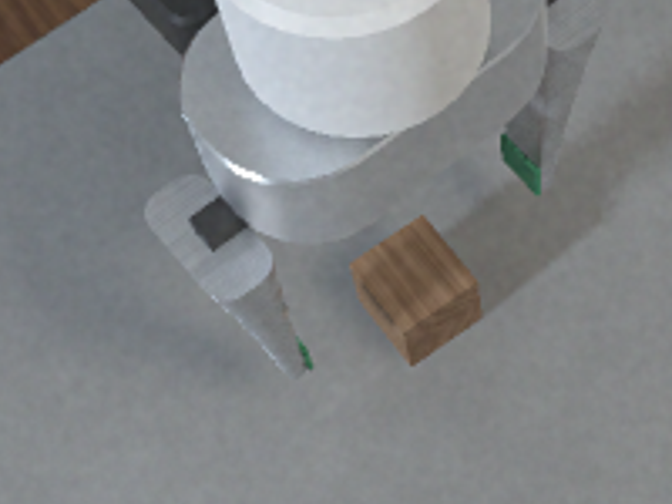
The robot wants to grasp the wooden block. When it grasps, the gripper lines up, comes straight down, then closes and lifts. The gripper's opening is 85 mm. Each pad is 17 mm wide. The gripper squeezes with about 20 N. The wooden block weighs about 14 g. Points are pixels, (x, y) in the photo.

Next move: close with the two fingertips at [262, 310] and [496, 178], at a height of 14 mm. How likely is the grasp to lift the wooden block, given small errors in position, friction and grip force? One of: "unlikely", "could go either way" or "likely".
could go either way
